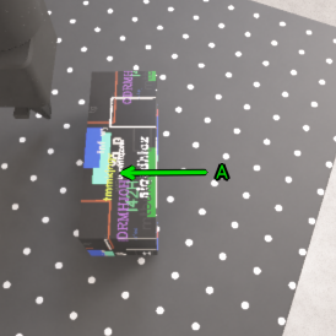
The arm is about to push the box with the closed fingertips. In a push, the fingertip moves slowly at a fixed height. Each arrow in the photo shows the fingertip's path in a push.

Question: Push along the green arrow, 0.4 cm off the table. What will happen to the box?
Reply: It slides along with almost no turn.
